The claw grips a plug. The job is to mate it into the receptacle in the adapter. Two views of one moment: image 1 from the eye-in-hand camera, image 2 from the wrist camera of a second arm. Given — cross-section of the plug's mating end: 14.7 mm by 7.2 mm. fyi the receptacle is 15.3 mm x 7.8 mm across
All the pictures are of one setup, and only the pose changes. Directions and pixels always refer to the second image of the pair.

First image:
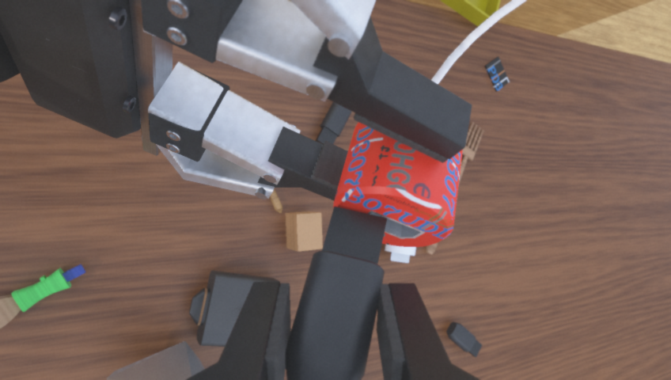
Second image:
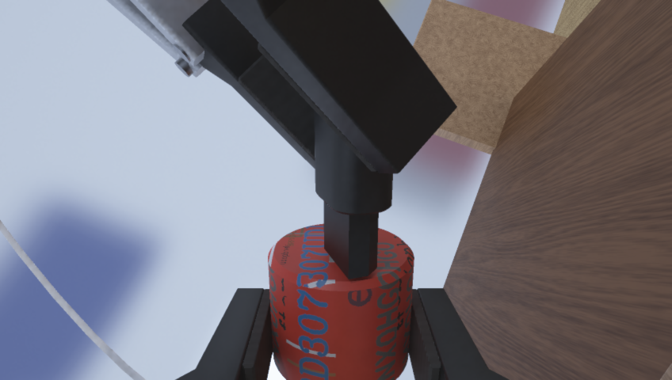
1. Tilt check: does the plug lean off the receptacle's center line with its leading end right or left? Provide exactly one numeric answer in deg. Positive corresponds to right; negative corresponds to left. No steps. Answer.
0
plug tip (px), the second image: [351, 261]
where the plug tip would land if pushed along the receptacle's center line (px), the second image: [351, 264]
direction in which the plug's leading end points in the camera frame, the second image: [0.00, 0.95, 0.30]
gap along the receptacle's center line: 0.0009 m

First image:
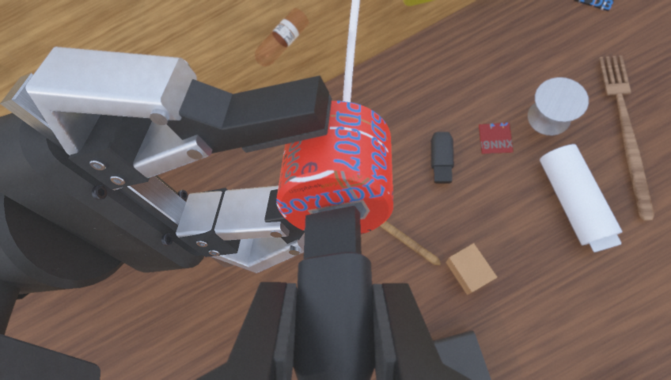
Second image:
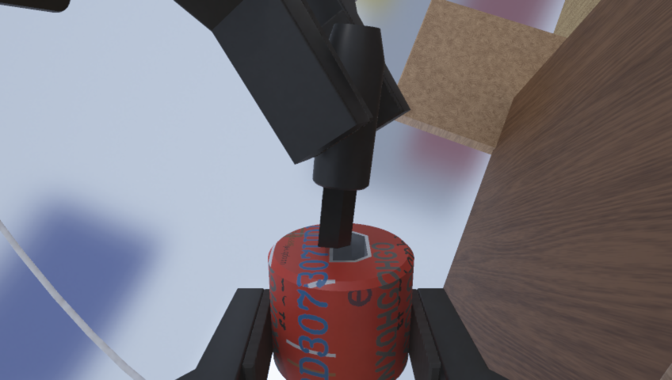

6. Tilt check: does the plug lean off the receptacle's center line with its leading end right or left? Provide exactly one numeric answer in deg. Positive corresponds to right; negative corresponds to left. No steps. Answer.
-6
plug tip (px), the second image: [334, 235]
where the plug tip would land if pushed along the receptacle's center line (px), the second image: [334, 246]
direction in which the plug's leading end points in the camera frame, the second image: [-0.10, 0.95, 0.29]
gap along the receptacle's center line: 0.0027 m
